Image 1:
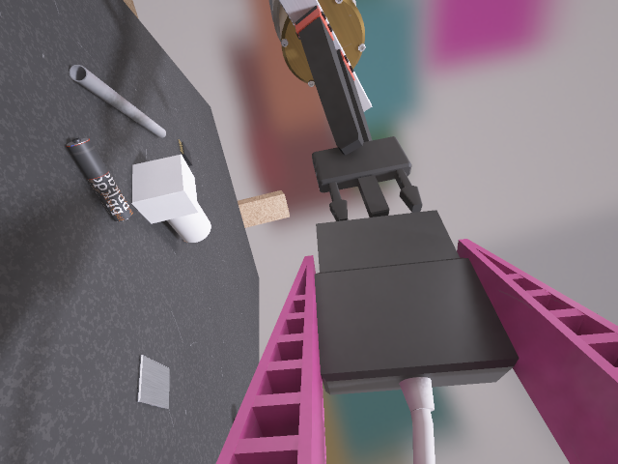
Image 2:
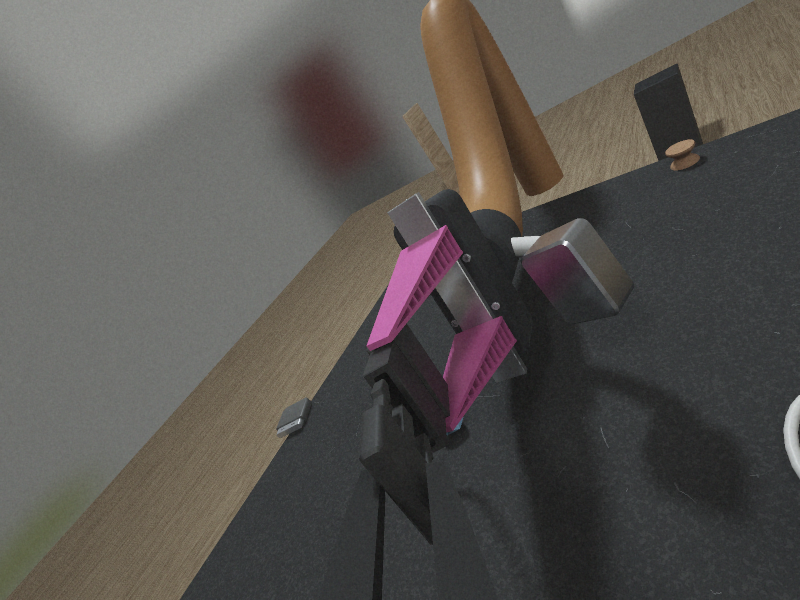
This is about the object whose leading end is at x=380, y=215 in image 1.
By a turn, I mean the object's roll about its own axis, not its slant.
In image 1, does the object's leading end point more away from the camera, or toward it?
toward

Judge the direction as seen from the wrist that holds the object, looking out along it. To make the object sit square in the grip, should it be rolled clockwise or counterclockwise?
clockwise

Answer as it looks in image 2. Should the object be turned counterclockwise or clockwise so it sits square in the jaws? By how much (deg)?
clockwise, 26°
